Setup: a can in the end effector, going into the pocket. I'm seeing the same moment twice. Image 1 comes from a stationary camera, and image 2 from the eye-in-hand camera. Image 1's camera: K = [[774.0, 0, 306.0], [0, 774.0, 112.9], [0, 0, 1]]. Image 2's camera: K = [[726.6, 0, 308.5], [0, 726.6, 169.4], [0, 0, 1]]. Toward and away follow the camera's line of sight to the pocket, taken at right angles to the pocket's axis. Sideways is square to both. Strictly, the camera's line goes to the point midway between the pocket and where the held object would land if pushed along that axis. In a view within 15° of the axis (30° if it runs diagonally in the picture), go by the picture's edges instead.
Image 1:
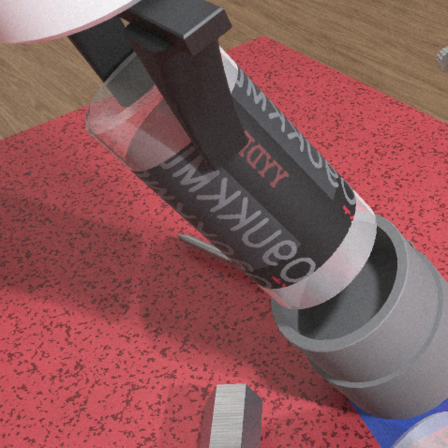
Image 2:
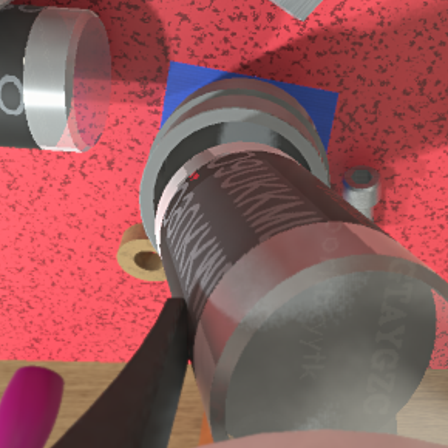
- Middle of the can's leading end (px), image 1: (325, 255)
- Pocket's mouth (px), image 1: (336, 277)
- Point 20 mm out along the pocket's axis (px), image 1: (309, 249)
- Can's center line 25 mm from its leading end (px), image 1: (281, 212)
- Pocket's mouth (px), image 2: (236, 202)
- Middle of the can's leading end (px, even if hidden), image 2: (238, 221)
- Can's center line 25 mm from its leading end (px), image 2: (258, 251)
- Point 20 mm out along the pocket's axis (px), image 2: (233, 222)
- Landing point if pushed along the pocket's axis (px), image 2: (239, 210)
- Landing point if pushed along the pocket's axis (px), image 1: (339, 270)
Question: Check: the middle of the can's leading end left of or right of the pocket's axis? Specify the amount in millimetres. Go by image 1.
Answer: 2.5 mm right
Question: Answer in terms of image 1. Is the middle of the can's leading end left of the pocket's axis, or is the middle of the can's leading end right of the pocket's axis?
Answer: Right
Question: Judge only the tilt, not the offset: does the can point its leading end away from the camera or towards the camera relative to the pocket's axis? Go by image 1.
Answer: Towards
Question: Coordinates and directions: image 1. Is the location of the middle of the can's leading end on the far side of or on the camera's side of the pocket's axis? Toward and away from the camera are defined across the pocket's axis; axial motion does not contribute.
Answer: Far side
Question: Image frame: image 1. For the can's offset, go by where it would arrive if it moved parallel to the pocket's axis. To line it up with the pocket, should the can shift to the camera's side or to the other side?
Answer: the camera's side
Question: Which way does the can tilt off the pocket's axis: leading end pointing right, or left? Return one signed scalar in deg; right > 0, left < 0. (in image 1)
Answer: 1
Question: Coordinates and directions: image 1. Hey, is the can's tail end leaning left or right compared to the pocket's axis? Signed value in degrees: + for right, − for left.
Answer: -1
